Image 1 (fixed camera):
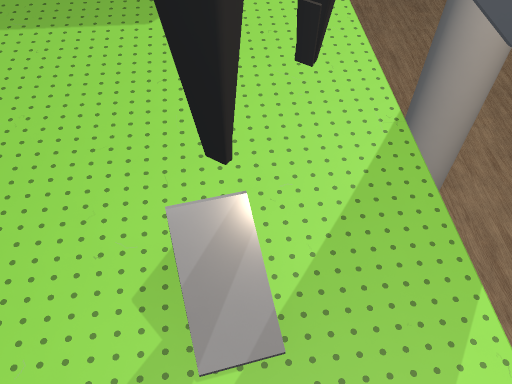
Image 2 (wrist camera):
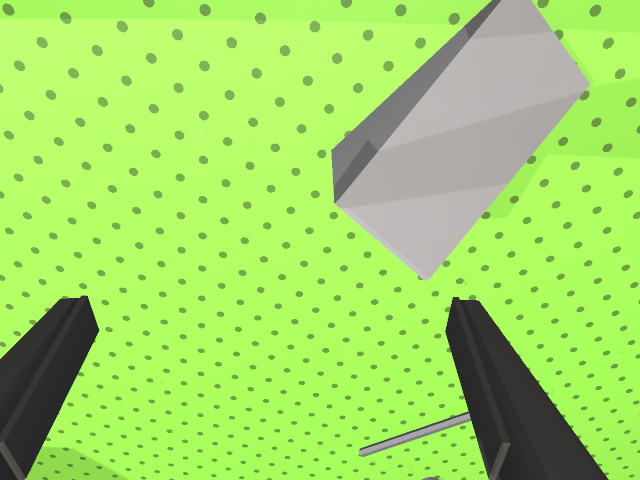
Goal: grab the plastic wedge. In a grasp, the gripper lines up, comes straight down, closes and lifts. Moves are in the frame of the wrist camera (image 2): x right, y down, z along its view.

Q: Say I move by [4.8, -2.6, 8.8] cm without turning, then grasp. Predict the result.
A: It slips out as the fingers close.

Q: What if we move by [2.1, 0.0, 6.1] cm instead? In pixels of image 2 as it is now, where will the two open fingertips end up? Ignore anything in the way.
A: [228, 288] and [462, 289]

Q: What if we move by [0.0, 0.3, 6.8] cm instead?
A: [176, 295] and [401, 296]
